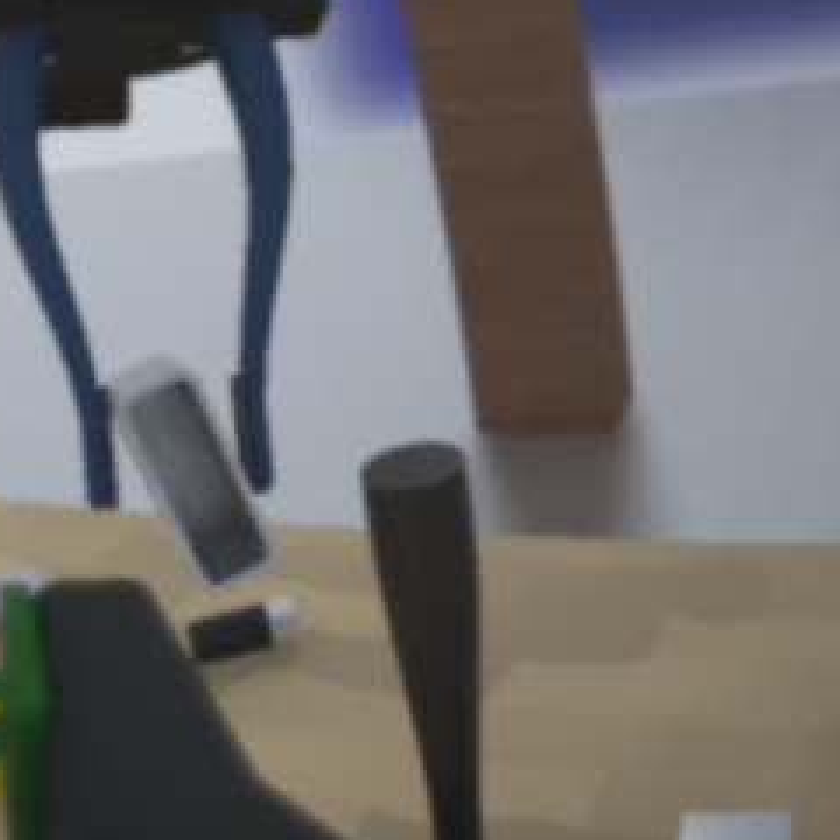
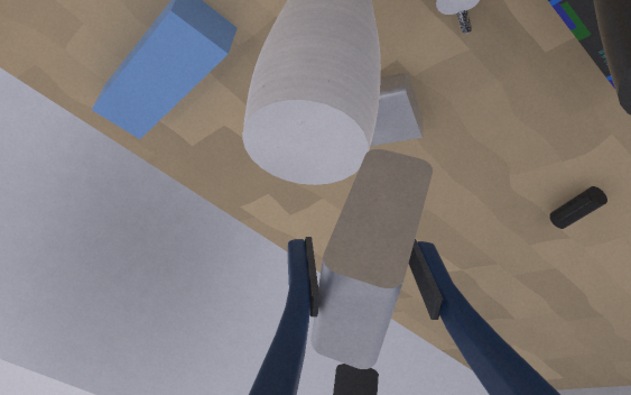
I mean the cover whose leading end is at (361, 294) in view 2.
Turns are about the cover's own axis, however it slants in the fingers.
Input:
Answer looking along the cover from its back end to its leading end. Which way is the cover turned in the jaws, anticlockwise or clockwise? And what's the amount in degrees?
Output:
21° clockwise
